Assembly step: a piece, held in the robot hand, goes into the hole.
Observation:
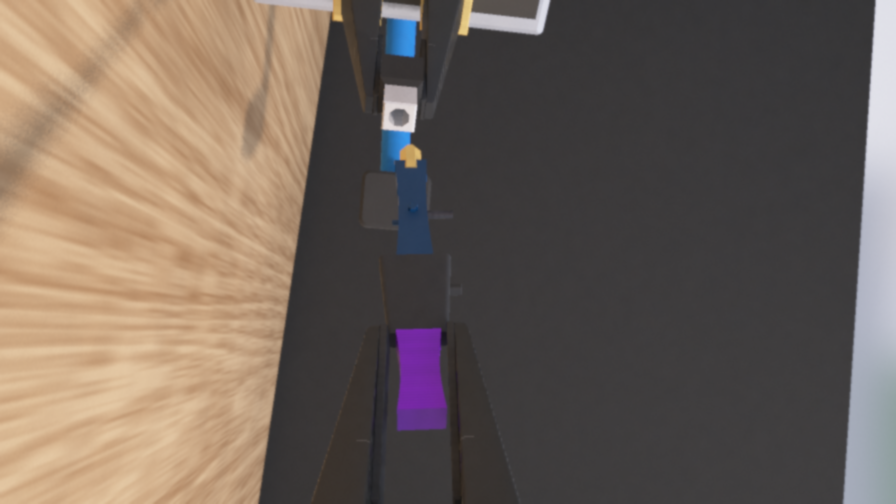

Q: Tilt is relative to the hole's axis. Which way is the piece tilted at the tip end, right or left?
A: Left
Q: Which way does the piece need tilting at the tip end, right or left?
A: Right
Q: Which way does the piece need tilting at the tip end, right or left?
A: Right
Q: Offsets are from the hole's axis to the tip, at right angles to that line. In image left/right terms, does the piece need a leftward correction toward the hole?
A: Yes
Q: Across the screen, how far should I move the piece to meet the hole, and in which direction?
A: 3.0 mm to the left
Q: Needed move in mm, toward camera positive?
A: 1.2 mm
